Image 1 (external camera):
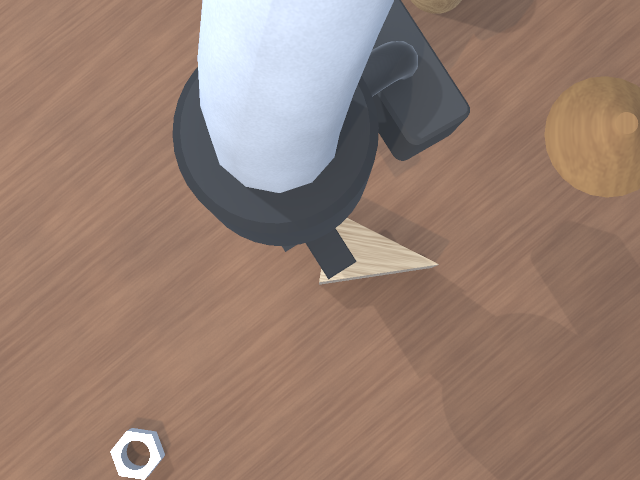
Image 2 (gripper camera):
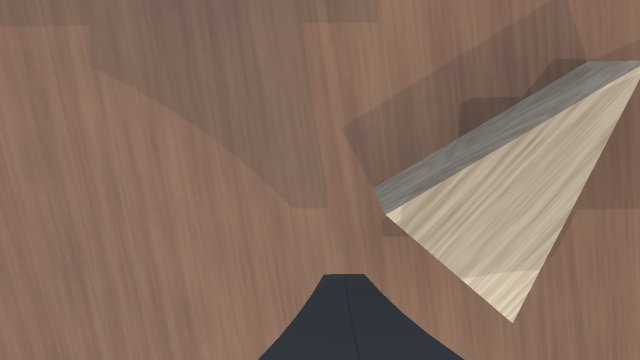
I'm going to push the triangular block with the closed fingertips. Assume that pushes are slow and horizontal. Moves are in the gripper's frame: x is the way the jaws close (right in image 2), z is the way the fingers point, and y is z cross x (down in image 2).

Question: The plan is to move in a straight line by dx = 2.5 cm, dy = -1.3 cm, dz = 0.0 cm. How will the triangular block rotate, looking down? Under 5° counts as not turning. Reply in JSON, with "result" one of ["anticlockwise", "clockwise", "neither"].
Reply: {"result": "neither"}

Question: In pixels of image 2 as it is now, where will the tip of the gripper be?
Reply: (446, 229)

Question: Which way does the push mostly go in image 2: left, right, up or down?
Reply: right

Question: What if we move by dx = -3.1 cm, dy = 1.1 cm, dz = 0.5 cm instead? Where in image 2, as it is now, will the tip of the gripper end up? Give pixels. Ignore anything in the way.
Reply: (225, 314)
